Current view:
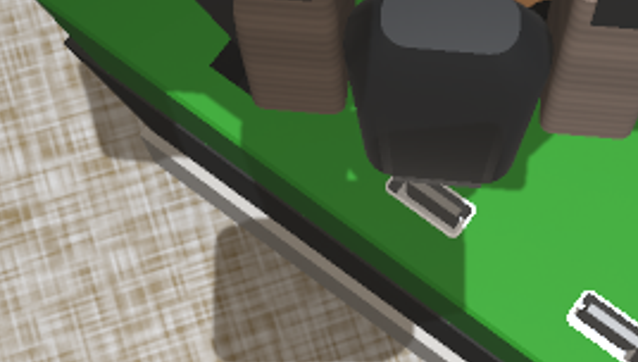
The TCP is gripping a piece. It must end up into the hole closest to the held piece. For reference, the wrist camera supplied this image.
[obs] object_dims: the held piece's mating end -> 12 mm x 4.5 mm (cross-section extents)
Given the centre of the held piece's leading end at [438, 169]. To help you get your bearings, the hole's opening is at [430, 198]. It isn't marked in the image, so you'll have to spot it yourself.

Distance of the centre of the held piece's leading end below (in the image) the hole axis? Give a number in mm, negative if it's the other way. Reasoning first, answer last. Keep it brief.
Leading end at [438, 169], hole at [430, 198]
Gap along the axis ≈ 14.8 mm
Pushed straight in, it lands at [436, 192]
Its miss has a component of 6.2 px toward the top of the picture
Scale that way ≈ 6.48 px/mm
Offset = 6.2 / 6.48 = 1.0 mm
Answer: -1.0

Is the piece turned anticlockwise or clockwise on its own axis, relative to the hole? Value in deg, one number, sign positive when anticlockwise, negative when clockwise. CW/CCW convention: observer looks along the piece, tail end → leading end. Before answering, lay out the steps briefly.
Across its leading end, its midline runs from [393, 165] to [482, 172]
Matched to the hole, that would run from [402, 143] to [473, 194]
So it's rolled about 31° anticlockwise
Answer: 31
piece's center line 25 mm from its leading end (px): [442, 115]
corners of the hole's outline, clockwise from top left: [406, 160], [474, 209], [454, 236], [386, 187]
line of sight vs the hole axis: 12°
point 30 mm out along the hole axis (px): [433, 147]
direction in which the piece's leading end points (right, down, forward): [-0.02, 0.15, 0.99]
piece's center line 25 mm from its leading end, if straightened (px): [442, 115]
